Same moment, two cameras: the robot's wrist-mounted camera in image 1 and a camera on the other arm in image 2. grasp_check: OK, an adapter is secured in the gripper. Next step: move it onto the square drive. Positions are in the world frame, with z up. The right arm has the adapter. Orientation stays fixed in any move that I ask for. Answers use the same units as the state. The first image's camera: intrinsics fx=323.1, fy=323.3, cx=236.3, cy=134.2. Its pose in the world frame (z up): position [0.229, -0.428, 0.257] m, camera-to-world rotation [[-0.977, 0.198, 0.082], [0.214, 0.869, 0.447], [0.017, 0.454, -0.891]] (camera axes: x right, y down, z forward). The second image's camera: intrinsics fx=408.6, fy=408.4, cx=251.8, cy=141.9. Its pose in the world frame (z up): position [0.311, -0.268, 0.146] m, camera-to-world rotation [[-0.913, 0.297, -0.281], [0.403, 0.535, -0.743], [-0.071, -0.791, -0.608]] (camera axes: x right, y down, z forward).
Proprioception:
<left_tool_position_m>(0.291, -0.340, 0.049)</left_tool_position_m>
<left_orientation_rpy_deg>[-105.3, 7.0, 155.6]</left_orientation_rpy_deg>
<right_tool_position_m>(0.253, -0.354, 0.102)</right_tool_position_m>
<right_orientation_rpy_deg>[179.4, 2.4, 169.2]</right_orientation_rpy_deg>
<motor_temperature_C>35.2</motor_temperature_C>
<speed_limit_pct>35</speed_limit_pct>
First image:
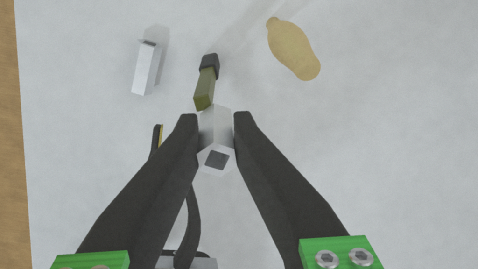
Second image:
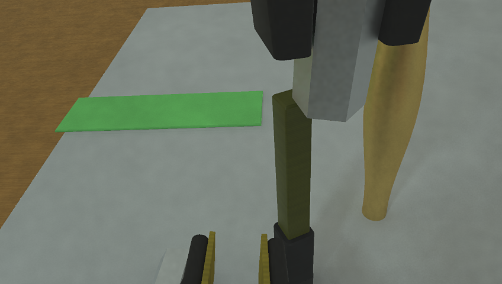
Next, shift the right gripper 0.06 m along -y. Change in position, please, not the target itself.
(0.000, -0.060, 0.000)
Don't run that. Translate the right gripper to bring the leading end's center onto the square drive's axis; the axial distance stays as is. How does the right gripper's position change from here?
(0.006, -0.010, 0.000)
